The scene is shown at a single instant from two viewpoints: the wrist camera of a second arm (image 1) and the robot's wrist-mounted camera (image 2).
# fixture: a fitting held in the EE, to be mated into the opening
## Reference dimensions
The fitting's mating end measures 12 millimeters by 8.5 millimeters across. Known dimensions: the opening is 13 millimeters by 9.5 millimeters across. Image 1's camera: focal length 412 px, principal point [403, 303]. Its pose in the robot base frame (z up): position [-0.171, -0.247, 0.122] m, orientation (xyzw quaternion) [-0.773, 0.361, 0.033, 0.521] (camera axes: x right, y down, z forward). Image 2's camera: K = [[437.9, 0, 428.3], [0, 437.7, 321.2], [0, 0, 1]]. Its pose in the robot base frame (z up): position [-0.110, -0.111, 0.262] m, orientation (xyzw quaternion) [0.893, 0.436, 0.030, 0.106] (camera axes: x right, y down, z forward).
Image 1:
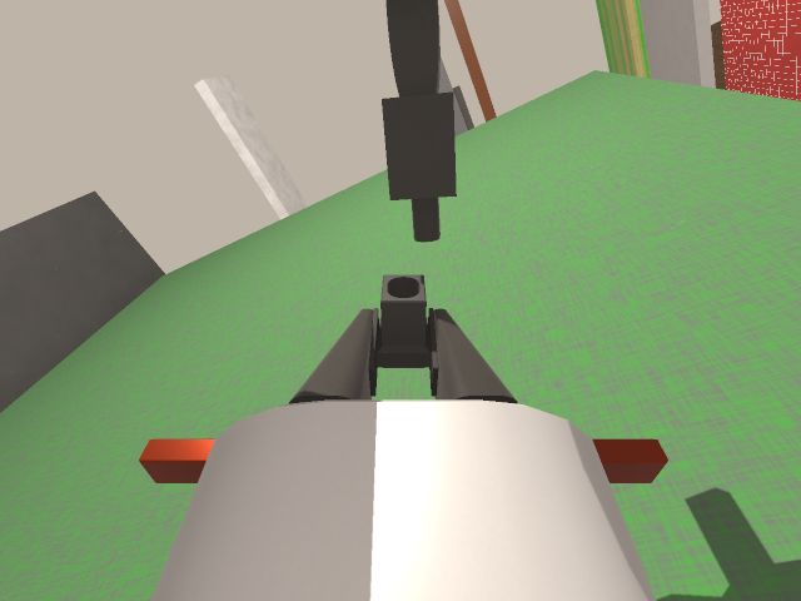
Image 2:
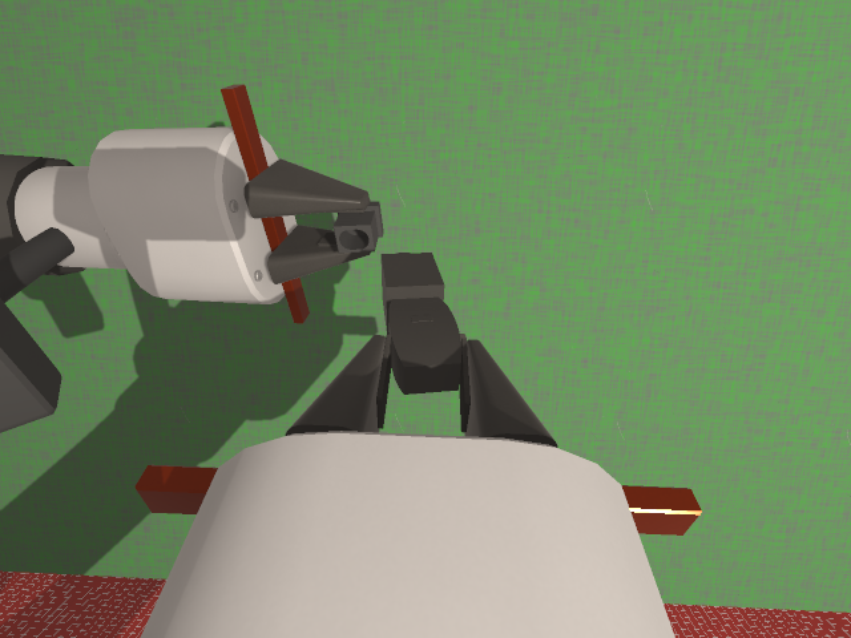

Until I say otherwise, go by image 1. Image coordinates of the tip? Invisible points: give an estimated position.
[427, 238]
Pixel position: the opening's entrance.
[403, 287]
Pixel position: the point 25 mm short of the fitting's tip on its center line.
[422, 157]
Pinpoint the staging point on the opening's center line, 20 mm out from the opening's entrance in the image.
[403, 221]
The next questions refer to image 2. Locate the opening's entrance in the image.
[354, 239]
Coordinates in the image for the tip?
[402, 261]
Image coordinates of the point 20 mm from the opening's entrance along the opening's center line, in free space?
[346, 263]
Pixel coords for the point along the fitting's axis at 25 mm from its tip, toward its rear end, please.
[409, 288]
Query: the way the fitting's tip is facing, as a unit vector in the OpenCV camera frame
[-0.15, -0.54, 0.83]
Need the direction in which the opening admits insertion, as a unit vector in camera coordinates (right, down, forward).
[0.02, -0.61, 0.79]
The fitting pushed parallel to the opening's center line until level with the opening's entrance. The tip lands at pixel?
[404, 253]
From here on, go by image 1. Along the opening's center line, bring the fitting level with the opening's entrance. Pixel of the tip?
[426, 257]
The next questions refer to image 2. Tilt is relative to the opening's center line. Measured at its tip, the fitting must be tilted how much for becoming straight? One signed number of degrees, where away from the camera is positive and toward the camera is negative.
-7.6°
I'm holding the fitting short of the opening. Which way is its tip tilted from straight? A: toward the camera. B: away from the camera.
B
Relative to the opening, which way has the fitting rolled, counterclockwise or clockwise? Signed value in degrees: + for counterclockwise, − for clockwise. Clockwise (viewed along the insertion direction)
-5.7
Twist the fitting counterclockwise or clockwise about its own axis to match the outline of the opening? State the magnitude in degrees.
5.7 deg counterclockwise
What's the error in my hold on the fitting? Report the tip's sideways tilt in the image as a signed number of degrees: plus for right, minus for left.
-8.5°
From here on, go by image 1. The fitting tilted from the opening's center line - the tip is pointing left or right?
Right
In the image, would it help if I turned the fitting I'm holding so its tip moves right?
No
